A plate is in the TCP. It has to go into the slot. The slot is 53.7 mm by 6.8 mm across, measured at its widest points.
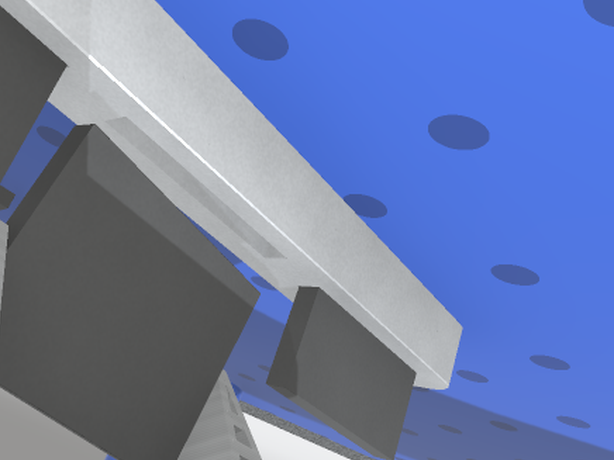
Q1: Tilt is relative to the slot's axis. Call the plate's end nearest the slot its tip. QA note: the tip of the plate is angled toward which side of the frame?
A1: Right

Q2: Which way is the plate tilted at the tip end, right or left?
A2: Right

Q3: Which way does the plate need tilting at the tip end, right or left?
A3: Left

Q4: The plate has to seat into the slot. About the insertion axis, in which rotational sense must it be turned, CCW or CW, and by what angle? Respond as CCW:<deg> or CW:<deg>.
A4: CCW:1.6

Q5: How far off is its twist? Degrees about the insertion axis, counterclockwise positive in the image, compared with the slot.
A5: -1.6

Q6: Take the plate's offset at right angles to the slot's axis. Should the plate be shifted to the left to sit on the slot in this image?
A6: No

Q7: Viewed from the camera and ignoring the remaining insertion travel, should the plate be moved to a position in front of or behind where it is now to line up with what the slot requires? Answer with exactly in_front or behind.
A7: behind

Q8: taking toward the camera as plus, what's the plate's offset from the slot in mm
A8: +10.1 mm
